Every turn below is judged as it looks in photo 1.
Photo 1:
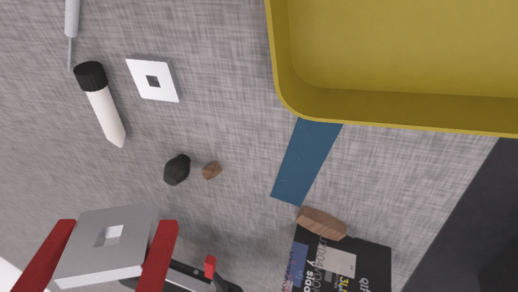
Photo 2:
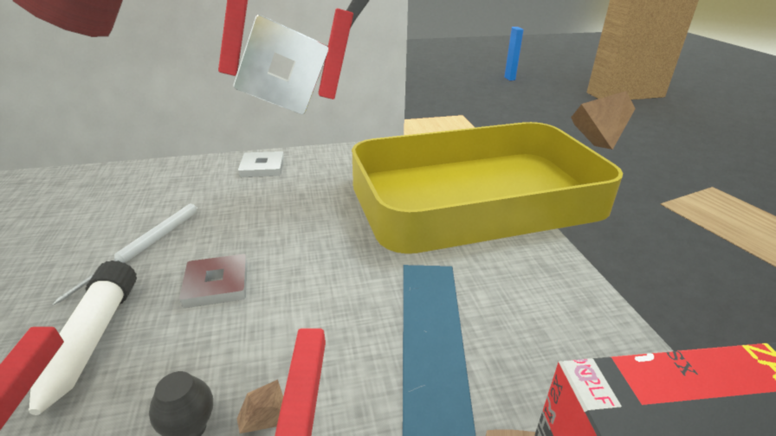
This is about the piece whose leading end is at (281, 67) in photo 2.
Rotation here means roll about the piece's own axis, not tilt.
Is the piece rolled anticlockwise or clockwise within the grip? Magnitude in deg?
9° anticlockwise
